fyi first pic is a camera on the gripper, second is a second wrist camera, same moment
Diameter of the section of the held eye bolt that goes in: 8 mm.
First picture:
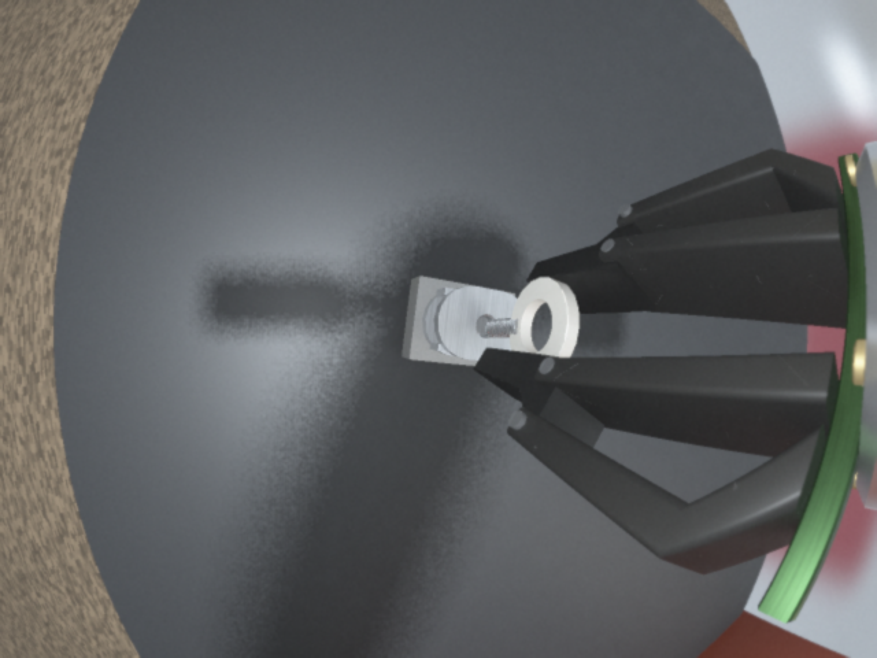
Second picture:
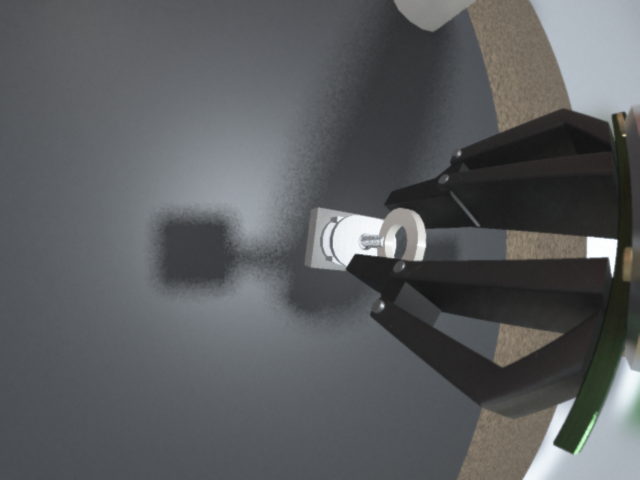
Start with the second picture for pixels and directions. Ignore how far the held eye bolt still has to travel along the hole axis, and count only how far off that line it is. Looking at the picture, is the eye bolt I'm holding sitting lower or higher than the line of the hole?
higher
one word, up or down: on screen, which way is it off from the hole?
up
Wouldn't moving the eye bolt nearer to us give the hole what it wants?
No
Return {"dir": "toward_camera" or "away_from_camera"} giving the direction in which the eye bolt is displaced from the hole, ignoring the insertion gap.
{"dir": "toward_camera"}
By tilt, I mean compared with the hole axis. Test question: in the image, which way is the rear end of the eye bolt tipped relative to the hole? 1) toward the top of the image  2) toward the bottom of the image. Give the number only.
2
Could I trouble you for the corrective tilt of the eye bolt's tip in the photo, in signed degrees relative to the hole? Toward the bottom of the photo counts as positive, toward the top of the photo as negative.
+2°
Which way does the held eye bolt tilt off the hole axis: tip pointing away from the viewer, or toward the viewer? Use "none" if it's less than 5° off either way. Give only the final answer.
none
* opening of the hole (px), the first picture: [486, 326]
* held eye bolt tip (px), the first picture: [492, 328]
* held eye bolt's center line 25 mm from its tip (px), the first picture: [525, 327]
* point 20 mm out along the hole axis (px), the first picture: [510, 326]
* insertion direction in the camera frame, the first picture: [-0.34, -0.01, 0.94]
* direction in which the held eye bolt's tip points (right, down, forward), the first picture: [-0.37, 0.03, 0.93]
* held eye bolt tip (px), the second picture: [365, 240]
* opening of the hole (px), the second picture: [366, 241]
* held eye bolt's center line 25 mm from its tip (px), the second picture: [388, 242]
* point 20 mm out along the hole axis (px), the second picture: [384, 242]
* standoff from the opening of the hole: 2.4 mm
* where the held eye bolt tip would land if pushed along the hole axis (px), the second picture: [363, 240]
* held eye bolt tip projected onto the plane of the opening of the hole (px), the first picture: [489, 328]
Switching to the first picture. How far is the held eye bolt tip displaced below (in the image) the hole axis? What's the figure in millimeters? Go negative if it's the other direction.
1.0
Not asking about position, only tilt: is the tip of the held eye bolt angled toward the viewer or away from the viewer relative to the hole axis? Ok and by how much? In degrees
1° toward
